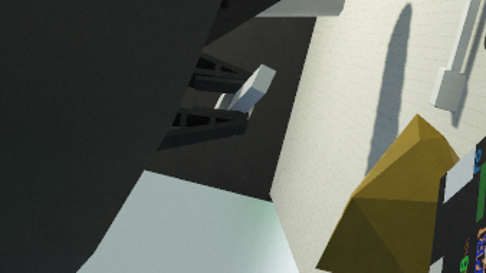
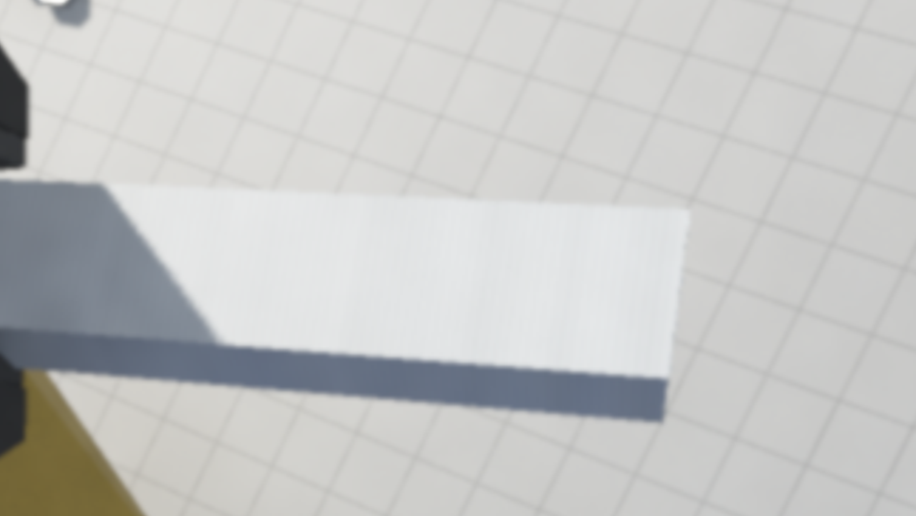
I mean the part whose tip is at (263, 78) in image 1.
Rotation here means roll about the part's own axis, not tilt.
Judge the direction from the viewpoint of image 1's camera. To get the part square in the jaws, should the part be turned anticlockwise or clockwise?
anticlockwise
